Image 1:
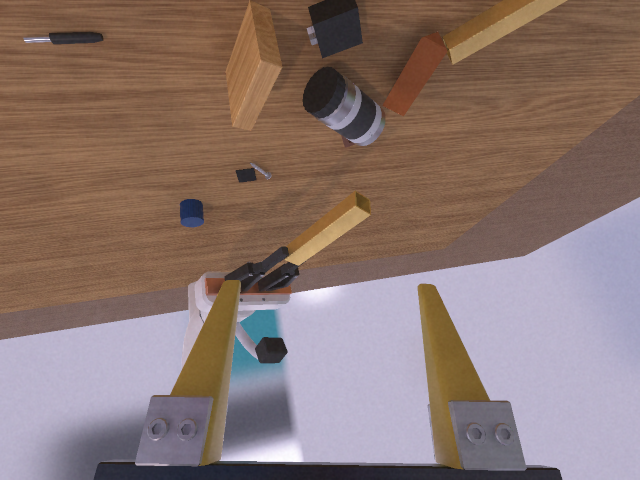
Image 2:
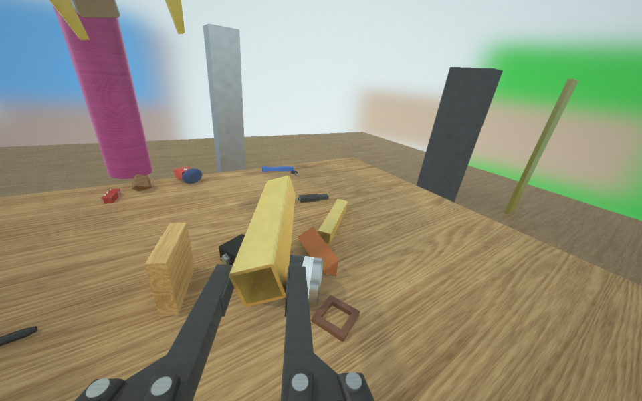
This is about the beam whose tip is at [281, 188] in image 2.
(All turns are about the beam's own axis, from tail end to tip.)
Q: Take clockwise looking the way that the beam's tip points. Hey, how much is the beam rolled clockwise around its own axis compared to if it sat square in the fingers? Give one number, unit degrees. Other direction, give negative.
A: -19
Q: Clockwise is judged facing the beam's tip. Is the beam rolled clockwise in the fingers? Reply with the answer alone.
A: Yes
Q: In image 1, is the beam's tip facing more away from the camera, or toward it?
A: Toward
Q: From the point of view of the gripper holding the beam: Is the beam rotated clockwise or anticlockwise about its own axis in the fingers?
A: Anticlockwise
